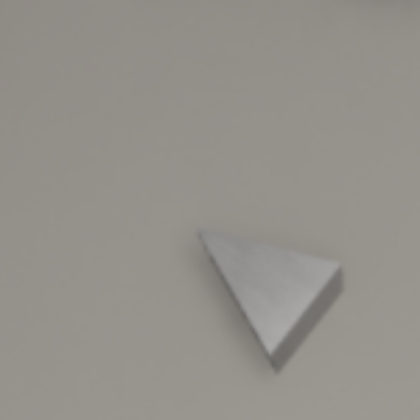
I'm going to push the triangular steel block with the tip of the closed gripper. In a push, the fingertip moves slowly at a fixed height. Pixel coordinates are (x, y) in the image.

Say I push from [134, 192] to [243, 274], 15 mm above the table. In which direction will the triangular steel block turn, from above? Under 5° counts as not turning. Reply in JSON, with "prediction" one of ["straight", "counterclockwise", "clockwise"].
{"prediction": "straight"}
